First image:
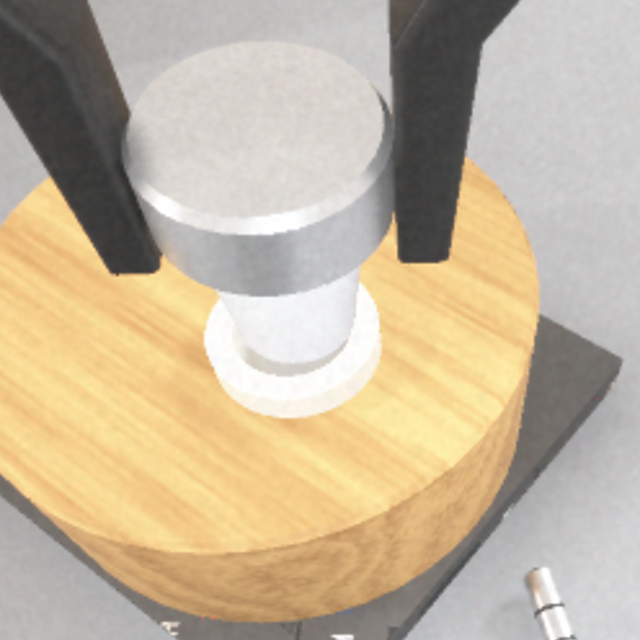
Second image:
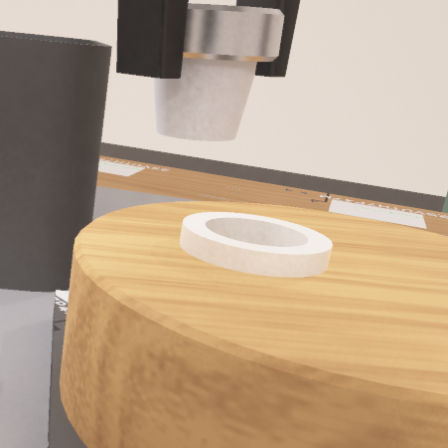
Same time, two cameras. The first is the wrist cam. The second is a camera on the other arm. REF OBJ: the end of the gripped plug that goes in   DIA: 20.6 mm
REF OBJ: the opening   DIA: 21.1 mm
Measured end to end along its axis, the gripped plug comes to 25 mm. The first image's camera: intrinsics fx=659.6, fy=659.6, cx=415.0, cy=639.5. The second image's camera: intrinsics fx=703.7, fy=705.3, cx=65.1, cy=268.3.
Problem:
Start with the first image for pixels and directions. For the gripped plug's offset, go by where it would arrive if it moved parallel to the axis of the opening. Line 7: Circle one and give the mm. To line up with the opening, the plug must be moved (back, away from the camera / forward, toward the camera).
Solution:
Back, away from the camera, 16 mm
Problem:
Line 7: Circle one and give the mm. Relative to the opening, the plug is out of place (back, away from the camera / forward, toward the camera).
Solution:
Forward, toward the camera, 16 mm
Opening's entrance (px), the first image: (291, 328)
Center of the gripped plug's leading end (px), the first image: (296, 315)
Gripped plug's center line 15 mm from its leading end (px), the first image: (275, 216)
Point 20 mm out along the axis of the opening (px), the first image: (262, 220)
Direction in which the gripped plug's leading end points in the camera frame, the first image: [0.00, 0.33, 0.94]
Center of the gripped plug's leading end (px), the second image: (195, 134)
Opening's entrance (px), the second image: (256, 231)
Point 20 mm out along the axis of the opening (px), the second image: (274, 134)
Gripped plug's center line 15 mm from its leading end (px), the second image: (204, 60)
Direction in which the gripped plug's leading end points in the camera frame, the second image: [-0.06, 0.94, 0.33]
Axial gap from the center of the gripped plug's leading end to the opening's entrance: 17 mm
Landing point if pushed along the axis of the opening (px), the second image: (183, 214)
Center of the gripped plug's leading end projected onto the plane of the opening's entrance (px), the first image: (318, 400)
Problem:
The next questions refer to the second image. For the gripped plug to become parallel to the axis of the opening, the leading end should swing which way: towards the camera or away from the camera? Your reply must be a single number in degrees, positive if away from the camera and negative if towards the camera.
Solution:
-1.3
